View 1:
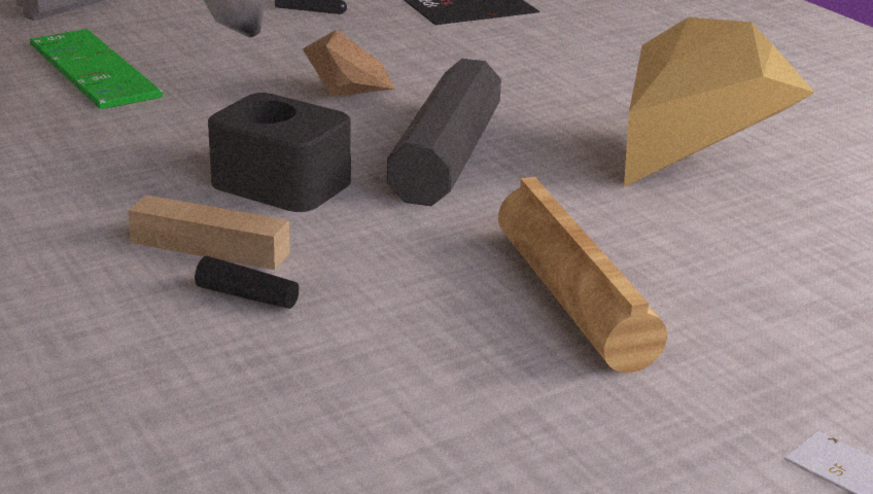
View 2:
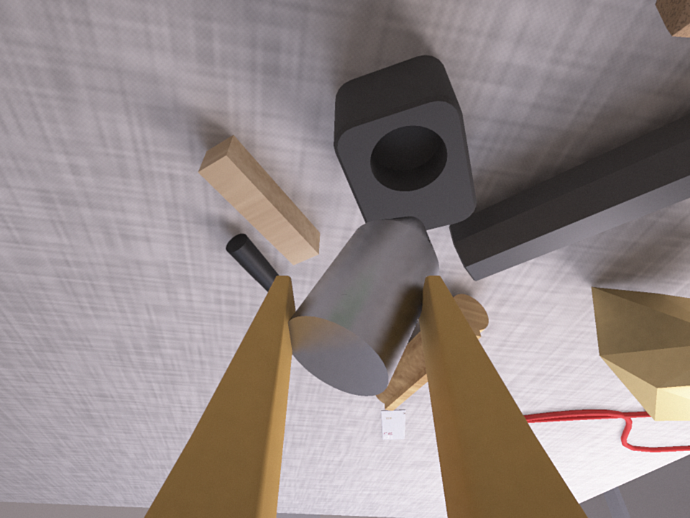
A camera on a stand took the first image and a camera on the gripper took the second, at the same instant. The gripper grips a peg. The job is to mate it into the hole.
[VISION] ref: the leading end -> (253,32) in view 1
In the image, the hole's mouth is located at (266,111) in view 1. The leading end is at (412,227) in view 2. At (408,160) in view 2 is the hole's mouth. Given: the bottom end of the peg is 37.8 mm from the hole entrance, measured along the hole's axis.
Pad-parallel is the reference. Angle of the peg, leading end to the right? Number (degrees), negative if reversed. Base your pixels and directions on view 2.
27
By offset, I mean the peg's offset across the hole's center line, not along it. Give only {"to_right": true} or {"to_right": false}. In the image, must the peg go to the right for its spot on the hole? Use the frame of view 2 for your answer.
{"to_right": true}
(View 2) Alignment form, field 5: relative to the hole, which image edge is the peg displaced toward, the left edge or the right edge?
Left edge
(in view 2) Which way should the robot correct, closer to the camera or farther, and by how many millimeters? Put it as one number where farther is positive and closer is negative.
+3.9 mm
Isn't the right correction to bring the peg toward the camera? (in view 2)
No
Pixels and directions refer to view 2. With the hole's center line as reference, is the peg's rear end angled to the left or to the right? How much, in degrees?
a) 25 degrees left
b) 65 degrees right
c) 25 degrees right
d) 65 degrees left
a
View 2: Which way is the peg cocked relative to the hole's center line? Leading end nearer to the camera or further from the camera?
Further
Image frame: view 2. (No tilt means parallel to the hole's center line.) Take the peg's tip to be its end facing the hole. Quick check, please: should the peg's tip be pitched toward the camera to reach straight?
Yes
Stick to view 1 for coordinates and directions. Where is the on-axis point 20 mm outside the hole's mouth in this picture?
(265,70)
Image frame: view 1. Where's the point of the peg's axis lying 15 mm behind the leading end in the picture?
(238,5)
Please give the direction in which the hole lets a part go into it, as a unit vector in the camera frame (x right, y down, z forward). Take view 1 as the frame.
[-0.03, 0.88, 0.48]
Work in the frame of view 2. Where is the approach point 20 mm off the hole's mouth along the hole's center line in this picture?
(415,196)
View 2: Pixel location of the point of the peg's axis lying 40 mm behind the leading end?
(350,330)
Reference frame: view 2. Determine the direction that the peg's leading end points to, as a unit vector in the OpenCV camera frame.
[0.45, -0.62, 0.65]
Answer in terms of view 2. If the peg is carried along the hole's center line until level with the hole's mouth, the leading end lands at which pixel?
(400,152)
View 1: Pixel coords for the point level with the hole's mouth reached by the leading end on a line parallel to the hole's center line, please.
(256,111)
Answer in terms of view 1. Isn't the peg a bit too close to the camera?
No
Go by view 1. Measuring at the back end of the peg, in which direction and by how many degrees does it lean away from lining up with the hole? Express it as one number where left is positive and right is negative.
+23°
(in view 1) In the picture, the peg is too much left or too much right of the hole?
Too much left
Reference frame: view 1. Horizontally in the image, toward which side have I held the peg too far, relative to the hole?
The left.
